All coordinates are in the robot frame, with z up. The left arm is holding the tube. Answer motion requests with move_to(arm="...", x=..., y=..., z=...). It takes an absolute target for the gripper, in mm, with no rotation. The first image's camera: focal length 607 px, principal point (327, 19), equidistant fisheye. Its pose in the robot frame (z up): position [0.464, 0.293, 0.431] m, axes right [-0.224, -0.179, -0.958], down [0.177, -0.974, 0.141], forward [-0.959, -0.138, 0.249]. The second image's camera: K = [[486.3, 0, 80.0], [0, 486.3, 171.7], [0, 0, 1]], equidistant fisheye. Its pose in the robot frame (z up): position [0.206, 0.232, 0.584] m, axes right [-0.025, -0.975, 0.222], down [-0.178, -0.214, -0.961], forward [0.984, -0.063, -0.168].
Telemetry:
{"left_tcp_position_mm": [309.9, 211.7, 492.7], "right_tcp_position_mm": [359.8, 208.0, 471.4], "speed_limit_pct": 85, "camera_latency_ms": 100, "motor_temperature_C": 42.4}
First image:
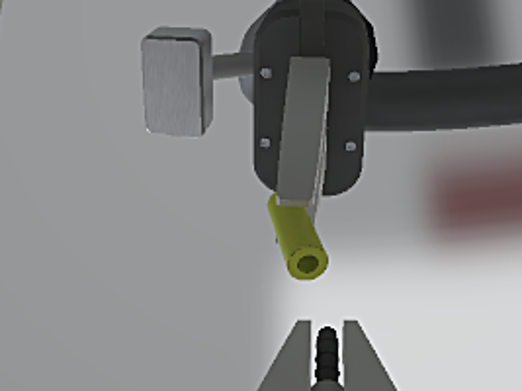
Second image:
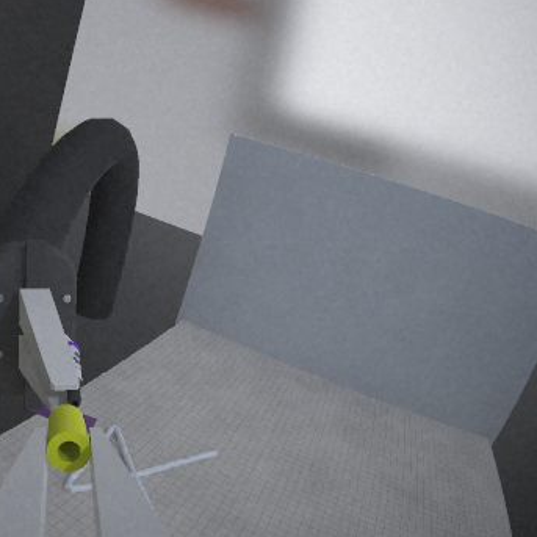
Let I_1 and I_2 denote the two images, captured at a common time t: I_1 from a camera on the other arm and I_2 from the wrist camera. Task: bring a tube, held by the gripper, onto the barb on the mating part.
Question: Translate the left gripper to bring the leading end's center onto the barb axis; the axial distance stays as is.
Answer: move_to(arm="left", x=308.8, y=207.3, z=488.5)

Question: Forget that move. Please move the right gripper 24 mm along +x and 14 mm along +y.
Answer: move_to(arm="right", x=383.8, y=222.0, z=471.4)
